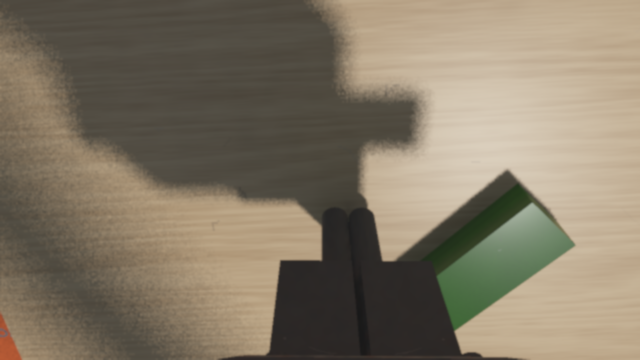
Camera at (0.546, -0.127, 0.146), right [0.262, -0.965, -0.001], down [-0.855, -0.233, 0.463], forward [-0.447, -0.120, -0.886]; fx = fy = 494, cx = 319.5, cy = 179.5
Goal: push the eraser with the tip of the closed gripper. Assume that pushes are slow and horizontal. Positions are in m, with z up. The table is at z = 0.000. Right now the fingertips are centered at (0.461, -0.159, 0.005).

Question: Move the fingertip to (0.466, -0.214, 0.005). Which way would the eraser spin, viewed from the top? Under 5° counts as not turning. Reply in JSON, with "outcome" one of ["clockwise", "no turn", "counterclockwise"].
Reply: {"outcome": "clockwise"}
